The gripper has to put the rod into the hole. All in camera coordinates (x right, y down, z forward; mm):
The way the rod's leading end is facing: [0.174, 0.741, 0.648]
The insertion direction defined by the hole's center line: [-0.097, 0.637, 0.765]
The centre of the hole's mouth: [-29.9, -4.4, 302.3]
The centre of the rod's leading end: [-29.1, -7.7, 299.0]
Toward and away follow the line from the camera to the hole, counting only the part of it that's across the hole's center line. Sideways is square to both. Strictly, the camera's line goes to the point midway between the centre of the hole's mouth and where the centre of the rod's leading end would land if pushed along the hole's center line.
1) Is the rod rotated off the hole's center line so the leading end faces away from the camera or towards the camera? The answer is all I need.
Towards
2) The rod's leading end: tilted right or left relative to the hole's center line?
Right
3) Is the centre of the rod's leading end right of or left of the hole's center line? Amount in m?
0.000 m
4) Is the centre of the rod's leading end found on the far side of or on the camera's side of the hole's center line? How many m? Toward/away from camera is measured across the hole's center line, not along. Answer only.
0.000 m
